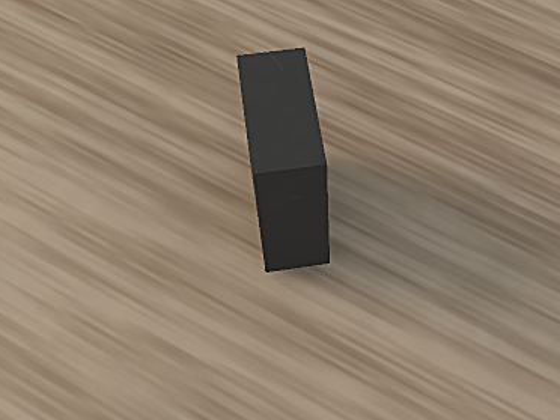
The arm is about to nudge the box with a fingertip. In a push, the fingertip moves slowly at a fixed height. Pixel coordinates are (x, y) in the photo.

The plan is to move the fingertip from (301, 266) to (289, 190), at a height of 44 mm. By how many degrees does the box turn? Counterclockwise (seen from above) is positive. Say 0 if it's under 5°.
0
